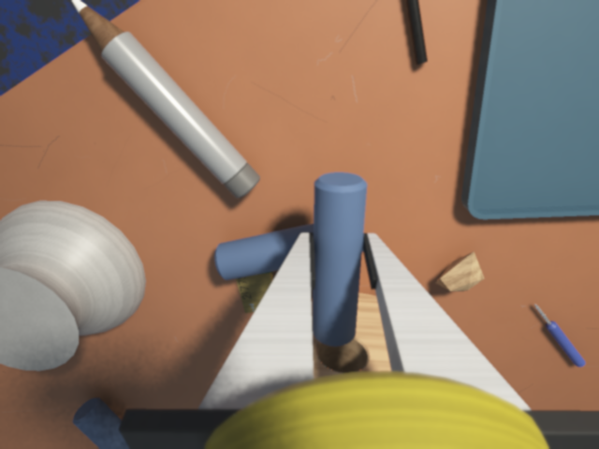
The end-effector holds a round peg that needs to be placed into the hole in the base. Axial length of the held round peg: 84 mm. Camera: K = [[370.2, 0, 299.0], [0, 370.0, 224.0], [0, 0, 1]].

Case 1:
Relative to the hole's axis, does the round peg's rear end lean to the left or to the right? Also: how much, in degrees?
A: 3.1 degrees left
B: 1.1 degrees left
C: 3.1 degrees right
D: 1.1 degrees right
A
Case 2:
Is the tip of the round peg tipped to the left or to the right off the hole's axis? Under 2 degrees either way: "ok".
right
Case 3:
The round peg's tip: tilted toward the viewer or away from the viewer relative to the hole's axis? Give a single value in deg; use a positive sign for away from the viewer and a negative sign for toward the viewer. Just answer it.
0.7
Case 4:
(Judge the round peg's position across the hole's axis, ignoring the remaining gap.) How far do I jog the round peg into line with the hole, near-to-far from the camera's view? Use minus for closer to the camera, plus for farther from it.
-5 mm
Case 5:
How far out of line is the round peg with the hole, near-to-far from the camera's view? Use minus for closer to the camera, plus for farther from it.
+5 mm
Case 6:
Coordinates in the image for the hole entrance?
(342, 352)
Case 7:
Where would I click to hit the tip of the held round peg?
(333, 333)
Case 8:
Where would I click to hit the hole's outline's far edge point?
(344, 334)
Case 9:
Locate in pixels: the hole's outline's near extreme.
(340, 371)
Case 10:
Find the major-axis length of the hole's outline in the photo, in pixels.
51 px
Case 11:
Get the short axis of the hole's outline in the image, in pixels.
36 px
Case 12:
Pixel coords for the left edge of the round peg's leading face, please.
(316, 331)
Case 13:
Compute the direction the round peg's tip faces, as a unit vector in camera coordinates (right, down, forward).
[0.01, 0.90, 0.43]
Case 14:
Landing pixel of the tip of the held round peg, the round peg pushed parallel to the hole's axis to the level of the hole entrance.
(332, 343)
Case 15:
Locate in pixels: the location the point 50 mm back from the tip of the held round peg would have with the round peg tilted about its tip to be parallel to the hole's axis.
(343, 249)
